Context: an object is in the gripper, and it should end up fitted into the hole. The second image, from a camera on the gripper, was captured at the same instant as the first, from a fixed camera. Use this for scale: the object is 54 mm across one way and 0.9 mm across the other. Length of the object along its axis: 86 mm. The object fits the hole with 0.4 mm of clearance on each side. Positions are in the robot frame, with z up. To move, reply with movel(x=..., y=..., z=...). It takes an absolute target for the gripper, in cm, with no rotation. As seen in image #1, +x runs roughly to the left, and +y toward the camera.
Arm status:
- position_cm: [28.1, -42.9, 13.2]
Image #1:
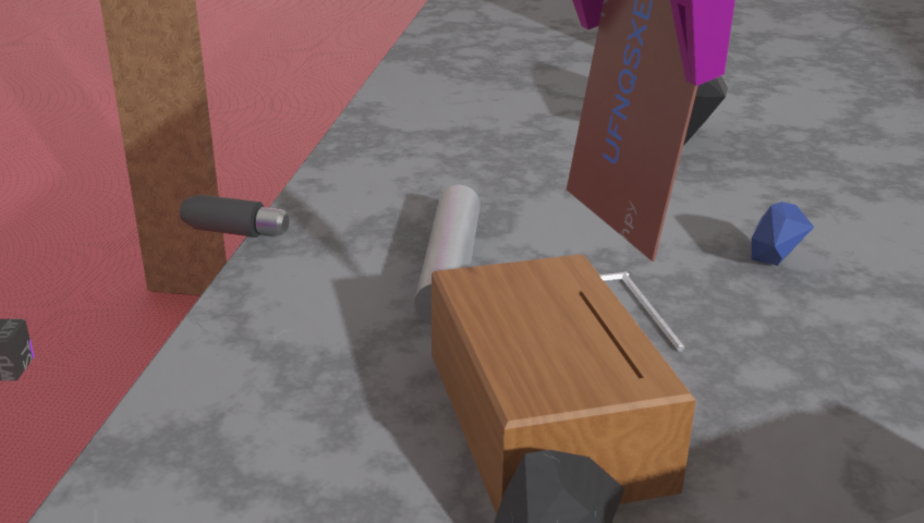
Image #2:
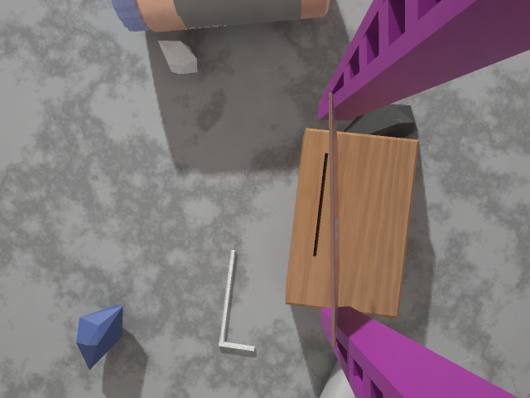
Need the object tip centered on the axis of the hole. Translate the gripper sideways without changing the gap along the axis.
movel(x=27.7, y=-43.0, z=13.2)
